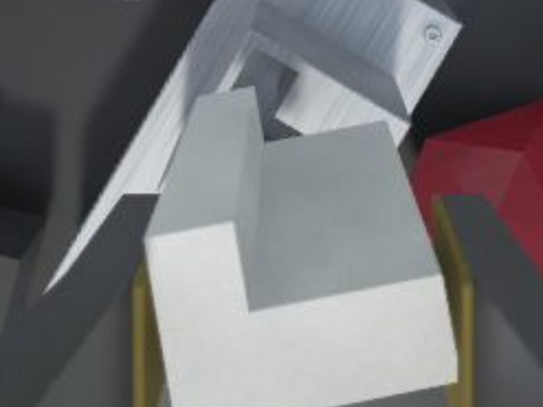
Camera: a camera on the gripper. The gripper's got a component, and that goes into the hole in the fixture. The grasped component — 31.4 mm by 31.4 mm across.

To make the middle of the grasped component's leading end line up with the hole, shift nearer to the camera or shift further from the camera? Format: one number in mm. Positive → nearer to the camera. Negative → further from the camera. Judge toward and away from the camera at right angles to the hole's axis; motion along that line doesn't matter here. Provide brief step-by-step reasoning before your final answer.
Leading end at (303, 170), hole at (284, 157)
Gap along the axis ≈ 15.2 mm
Pushed straight in, it lands at (303, 130)
Its miss has a component of 27.4 px nearer to the camera
Scale that way ≈ 5.13 px/mm
Offset = 27.4 / 5.13 = 5.3 mm
So: -5.3

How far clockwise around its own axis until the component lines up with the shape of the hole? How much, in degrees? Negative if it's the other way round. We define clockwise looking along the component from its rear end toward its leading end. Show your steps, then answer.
Across its leading end, its midline runs from (213, 187) to (392, 153)
Matched to the hole, that would run from (224, 124) to (381, 216)
So it's rolled about 41° anticlockwise
So: 41

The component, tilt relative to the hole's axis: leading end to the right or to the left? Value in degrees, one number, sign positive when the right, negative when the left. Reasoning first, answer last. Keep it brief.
Leading end at (303, 170)
30 mm back along its center line: (307, 280)
If it were straight, that would be at (303, 288)
The difference has a component of 4.2 px to the right
At about 7.8 px/mm, that's 4.2 / 7.8 = 0.5 mm
Its rear end leans asin(0.5 / 30) = 1° that way, so its leading end points to the left
So: -1

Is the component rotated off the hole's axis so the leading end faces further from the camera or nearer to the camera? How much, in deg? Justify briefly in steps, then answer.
Leading end at (303, 170)
30 mm back along its center line: (307, 280)
If it were straight, that would be at (303, 288)
The difference has a component of 7.7 px nearer to the camera
At about 7.81 px/mm, that's 7.7 / 7.81 = 1.0 mm
Its rear end leans asin(1.0 / 30) = 2° that way, so its leading end points further from the camera
So: 2 degrees further
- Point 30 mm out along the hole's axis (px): (278, 254)
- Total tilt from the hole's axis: 2 degrees
